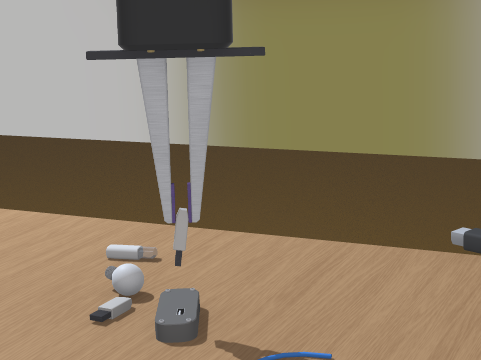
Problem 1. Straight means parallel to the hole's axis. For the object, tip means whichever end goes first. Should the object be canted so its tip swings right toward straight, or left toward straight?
Right
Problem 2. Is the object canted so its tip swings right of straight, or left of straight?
Left
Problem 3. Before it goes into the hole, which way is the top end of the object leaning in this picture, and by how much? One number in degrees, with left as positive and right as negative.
-9°
